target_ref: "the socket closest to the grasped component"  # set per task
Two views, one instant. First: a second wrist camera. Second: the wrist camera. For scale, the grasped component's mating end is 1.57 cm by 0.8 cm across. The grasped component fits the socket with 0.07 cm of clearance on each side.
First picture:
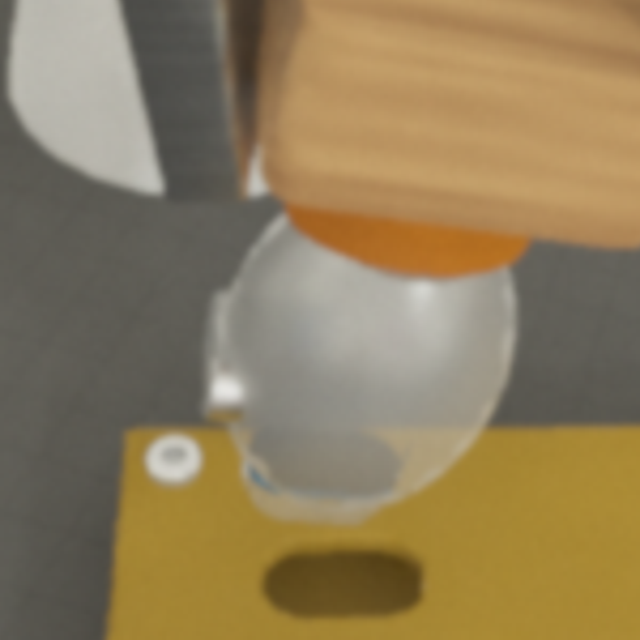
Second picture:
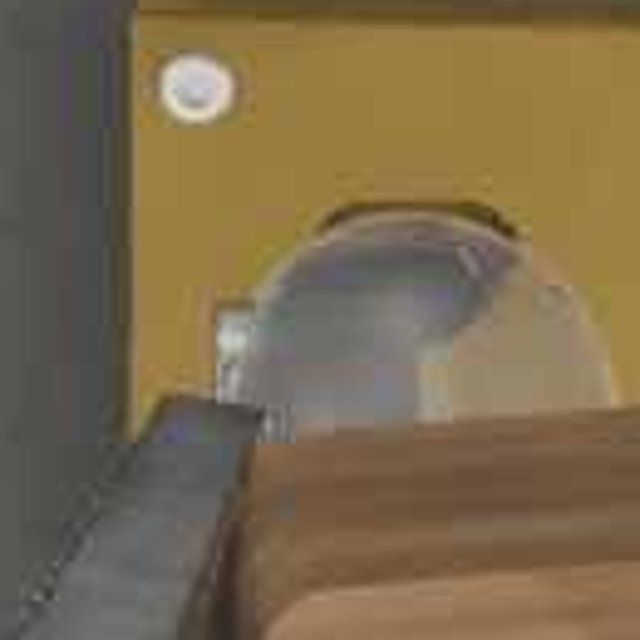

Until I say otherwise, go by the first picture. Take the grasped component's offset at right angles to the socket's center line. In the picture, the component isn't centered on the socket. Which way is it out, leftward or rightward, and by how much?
Leftward, 4.1 mm
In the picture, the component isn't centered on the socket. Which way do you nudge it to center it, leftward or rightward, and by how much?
Rightward, 4.1 mm
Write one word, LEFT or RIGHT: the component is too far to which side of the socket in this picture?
LEFT
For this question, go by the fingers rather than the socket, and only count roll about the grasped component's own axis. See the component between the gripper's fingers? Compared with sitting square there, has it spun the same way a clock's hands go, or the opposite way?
It has spun the opposite way to a clock's hands, by 7°.
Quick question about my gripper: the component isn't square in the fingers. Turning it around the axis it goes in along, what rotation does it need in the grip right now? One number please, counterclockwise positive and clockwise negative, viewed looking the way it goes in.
-7°
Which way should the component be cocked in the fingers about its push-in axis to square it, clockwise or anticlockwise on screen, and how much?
clockwise, 7°
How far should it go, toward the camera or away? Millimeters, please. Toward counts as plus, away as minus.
+2.2 mm
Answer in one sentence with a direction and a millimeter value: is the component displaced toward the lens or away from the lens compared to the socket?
It is displaced 2.2 mm away from the lens.
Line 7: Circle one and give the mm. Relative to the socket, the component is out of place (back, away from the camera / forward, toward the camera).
Back, away from the camera, 2.2 mm
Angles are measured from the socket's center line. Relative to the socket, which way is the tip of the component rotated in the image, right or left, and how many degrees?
Left, 9 degrees
